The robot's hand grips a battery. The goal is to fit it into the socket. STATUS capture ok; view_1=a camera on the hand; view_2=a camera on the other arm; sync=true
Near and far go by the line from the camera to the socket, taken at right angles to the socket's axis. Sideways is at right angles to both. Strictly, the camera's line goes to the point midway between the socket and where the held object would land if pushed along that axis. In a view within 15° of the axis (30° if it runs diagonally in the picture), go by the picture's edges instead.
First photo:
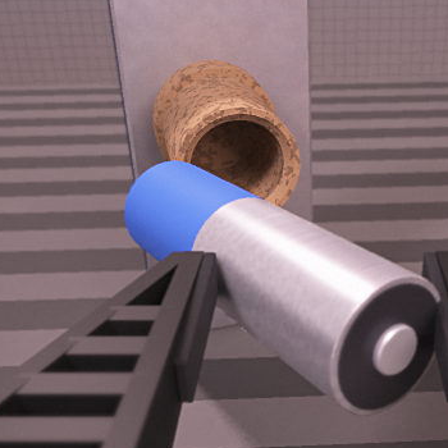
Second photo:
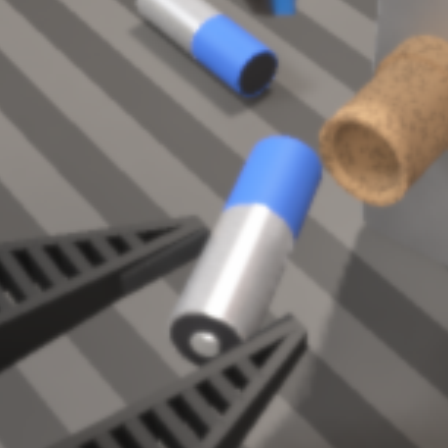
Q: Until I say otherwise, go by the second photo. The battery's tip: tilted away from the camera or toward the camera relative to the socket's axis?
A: Away
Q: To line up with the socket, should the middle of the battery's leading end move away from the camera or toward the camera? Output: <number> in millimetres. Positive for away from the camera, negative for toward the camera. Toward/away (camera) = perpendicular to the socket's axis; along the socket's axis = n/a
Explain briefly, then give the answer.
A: The second photo: tip at (286, 165), socket at (362, 161)
The first photo: tip at (171, 208), socket at (239, 169)
Let g be the gap along the axis, d the offset away from the second photo's camera, and s the offset downward in the second photo
s ≈ -13.7 mm
In the second photo it looks 16.0 mm out along the axis: 0.77 g + 0.64 d + 0.02 s = 16.0
In the first photo it looks -17.0 mm across the axis (right is positive): -0.81 d + 0.59 s = -17.0
Solving: g = 12.0 mm, d = 11.0 mm
So: -11.0
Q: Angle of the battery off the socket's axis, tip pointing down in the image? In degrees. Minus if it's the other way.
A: -15
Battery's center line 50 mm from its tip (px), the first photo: (306, 293)
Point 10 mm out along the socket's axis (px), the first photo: (248, 184)
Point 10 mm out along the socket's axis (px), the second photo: (342, 181)
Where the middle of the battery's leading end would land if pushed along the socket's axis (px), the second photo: (311, 143)
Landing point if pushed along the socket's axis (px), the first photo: (165, 187)
